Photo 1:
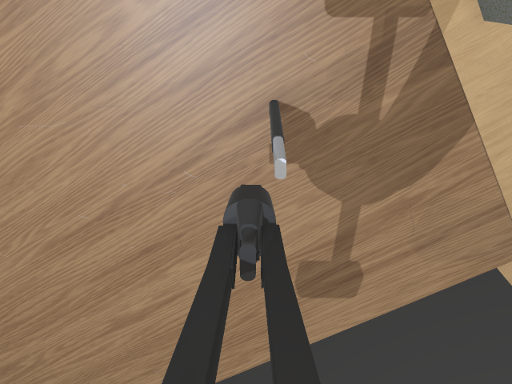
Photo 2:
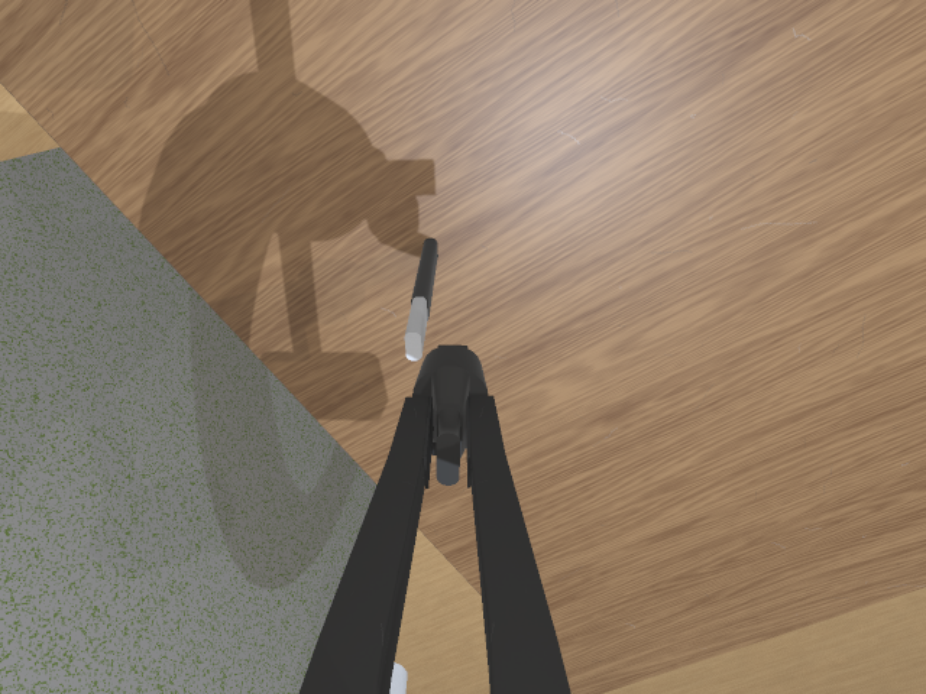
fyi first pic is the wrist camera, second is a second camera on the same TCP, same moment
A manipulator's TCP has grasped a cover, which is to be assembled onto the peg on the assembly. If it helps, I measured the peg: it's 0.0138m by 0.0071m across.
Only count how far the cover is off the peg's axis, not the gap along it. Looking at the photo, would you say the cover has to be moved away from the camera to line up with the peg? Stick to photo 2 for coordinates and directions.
Yes
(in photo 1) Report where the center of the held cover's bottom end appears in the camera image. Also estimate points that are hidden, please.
(250, 198)
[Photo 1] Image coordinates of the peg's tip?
(280, 169)
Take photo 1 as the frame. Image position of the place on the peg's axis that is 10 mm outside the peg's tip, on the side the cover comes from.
(281, 176)
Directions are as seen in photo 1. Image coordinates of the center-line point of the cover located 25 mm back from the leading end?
(249, 223)
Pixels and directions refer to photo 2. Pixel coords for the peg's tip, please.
(413, 346)
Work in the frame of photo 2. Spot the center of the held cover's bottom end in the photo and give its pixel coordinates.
(452, 365)
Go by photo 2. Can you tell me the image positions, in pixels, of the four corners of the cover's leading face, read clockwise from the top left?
(437, 344), (467, 344), (466, 385), (437, 385)
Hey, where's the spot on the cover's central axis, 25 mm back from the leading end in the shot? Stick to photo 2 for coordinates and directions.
(450, 402)
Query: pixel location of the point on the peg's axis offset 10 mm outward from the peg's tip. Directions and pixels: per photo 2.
(411, 358)
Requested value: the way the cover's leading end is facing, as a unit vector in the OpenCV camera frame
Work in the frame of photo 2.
[0.01, -0.48, 0.88]
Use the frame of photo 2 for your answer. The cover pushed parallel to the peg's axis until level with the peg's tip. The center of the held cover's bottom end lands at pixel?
(453, 334)
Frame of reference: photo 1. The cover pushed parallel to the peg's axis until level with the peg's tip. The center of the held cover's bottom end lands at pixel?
(251, 177)
